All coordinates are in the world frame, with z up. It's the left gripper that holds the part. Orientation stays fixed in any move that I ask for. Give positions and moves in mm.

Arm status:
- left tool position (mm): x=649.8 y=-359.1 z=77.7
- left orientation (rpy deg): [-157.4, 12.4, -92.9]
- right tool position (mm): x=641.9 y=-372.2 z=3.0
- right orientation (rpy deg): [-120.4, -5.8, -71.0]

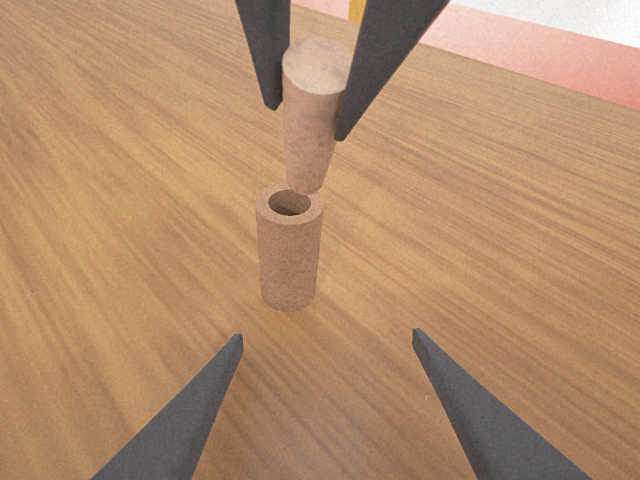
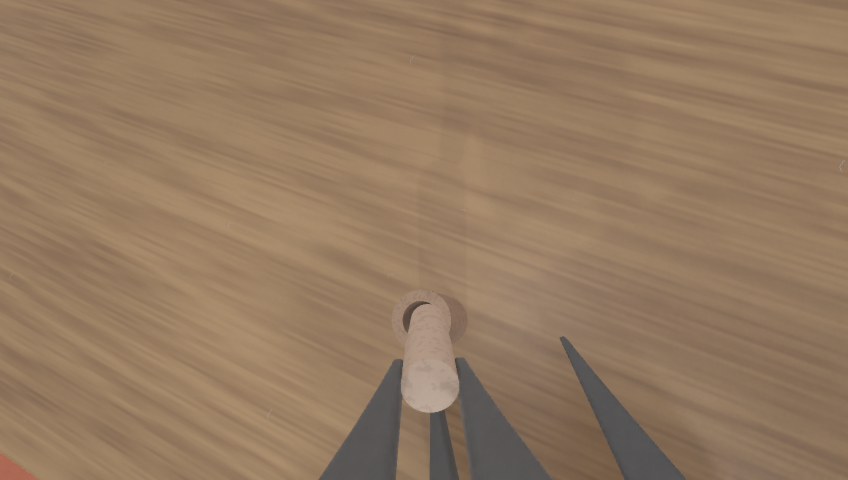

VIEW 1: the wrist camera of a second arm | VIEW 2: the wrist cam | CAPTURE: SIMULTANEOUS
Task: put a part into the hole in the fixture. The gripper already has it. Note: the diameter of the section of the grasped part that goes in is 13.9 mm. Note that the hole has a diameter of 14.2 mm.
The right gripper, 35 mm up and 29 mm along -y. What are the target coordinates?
x=641.9 y=-401.2 z=38.0
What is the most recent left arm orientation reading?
[-157.4, 12.4, -92.9]
